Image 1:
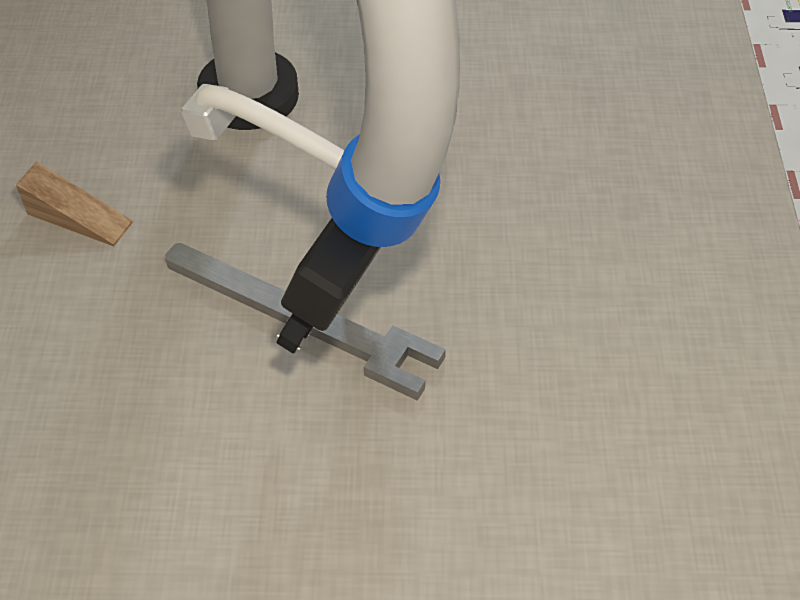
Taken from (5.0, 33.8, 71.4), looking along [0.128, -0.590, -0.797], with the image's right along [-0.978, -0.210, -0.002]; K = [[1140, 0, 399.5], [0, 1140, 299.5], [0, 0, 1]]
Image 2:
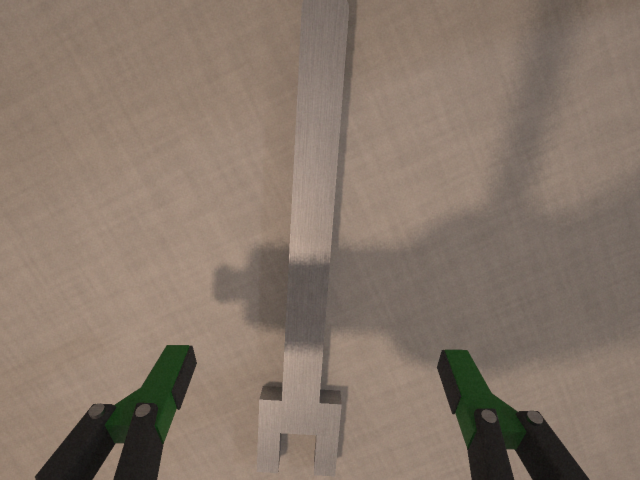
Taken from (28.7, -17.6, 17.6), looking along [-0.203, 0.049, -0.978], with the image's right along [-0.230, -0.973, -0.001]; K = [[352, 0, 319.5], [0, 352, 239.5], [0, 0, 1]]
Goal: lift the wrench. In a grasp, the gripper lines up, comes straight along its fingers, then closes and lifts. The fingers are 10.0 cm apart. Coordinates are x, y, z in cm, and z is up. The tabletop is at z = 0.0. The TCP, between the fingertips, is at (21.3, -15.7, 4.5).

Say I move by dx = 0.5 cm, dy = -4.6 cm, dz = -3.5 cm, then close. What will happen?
A finger hits the wrench on the way in.

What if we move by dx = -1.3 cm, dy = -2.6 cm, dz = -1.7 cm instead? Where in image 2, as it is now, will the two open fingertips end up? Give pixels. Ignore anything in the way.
(270, 347) and (487, 350)
